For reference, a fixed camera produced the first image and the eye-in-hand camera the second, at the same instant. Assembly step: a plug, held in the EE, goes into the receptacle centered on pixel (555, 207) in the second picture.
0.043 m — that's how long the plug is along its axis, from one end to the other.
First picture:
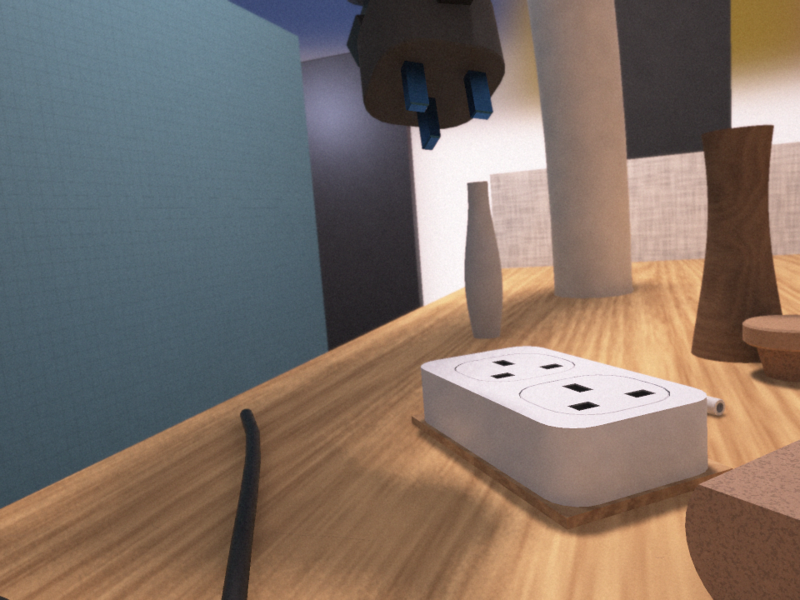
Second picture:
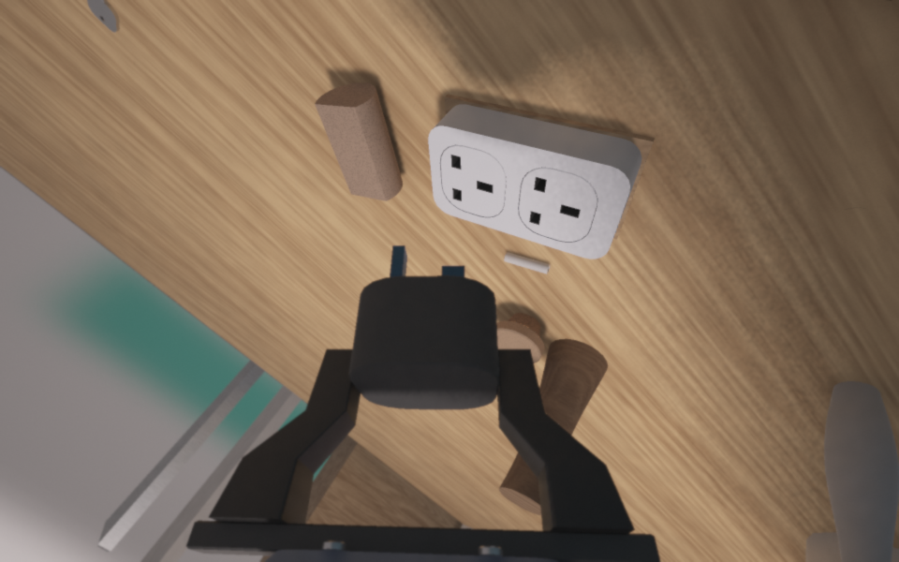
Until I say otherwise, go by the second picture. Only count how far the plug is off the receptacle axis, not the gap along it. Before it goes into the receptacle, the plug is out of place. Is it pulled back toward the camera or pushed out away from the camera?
Pulled back
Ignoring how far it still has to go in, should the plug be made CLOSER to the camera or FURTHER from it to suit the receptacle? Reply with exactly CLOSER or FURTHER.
FURTHER
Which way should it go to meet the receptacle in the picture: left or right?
Right
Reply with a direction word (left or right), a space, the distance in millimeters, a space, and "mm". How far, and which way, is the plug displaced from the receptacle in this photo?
left 30.1 mm
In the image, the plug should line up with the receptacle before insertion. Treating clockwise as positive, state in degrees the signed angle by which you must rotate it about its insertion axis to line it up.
-2°
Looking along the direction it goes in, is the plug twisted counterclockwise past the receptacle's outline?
No.
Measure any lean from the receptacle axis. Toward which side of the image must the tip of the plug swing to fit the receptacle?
Right
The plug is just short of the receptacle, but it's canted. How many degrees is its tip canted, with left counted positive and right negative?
+27°
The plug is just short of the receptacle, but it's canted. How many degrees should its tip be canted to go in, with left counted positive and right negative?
-27°
